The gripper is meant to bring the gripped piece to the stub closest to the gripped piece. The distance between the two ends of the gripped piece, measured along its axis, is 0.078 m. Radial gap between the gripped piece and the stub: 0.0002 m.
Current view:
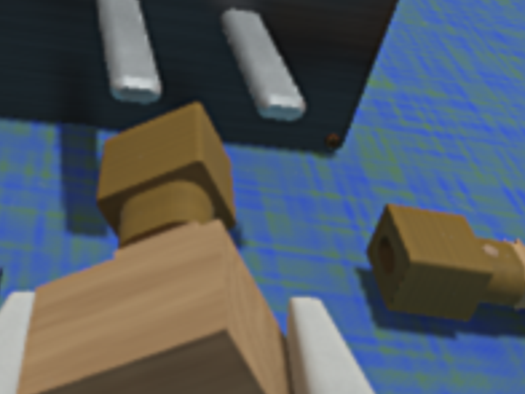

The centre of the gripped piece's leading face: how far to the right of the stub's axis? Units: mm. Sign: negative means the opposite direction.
4.0

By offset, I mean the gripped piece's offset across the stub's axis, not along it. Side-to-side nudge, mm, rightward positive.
-4.0 mm

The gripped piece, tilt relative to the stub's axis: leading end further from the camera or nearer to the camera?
Further

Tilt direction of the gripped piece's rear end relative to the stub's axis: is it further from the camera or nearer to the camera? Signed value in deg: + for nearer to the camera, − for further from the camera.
4
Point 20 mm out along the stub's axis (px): (146, 138)

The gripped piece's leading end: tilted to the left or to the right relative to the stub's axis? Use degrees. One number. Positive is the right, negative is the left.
8

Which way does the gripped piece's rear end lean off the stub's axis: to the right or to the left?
Left

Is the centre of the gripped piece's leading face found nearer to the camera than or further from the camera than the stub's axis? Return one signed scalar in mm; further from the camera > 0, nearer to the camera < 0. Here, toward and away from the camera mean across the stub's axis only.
2.8

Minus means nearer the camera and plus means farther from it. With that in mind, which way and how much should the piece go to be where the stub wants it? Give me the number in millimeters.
-2.8 mm

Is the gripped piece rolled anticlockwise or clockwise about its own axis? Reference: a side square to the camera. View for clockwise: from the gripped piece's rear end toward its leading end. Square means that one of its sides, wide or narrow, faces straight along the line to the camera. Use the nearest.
Anticlockwise

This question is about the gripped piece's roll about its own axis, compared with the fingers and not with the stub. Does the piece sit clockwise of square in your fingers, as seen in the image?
No

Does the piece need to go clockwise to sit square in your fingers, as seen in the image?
Yes
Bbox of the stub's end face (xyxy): [119, 86, 155, 100]

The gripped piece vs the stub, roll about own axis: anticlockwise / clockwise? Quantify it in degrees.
Anticlockwise, 39°
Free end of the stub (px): (137, 93)
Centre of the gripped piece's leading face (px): (167, 152)
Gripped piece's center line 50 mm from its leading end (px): (164, 303)
